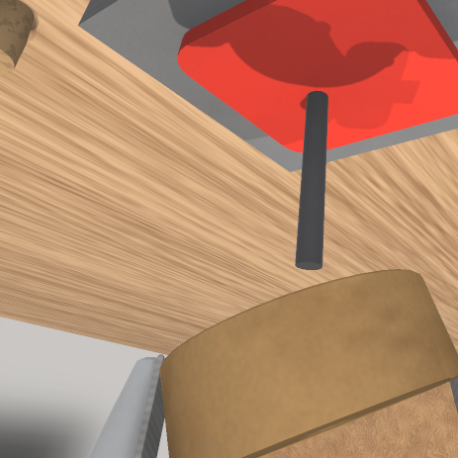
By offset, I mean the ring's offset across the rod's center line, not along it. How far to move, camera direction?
33.6 mm away from the camera.

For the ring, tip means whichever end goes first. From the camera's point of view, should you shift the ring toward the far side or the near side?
The far side

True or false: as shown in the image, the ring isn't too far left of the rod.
False

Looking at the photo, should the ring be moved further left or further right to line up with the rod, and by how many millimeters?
Further right, 1.5 mm

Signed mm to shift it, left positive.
-1.5 mm

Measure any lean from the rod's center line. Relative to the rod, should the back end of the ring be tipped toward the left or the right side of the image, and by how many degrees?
Toward the left side, 21 degrees
